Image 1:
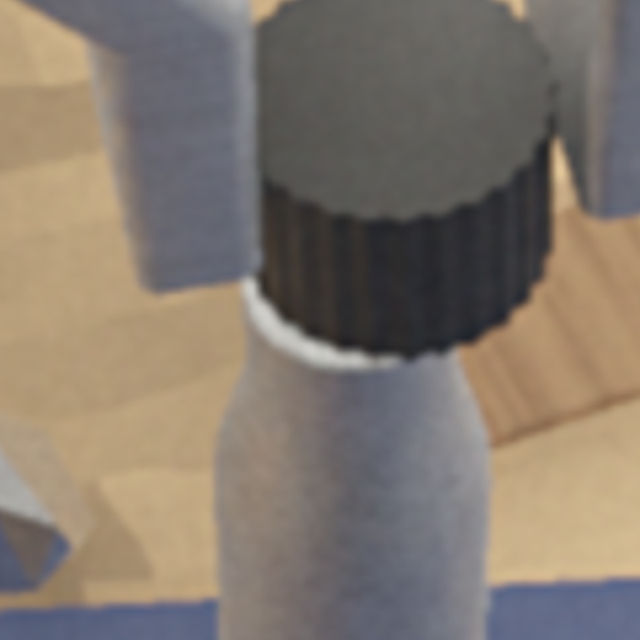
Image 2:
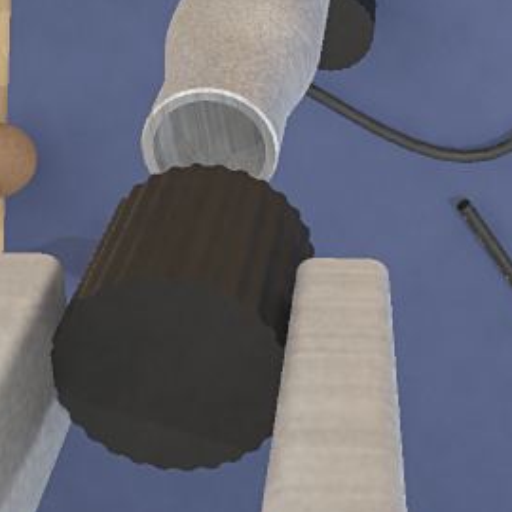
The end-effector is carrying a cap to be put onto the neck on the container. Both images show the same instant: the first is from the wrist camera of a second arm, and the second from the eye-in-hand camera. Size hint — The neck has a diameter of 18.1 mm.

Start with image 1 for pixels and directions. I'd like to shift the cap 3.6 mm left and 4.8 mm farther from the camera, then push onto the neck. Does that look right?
Yes. It's already straight, so go ahead.
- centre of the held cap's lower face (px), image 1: (396, 233)
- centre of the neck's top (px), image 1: (352, 279)
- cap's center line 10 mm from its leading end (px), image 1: (393, 154)
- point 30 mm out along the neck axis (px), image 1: (351, 44)
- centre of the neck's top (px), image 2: (209, 150)
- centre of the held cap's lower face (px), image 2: (210, 253)
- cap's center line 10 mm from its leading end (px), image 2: (190, 316)
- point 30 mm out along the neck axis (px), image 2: (150, 328)
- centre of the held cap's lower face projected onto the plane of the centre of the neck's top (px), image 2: (229, 186)
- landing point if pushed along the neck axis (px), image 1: (395, 327)

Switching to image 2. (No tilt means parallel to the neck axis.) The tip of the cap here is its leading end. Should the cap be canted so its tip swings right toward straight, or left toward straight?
Left
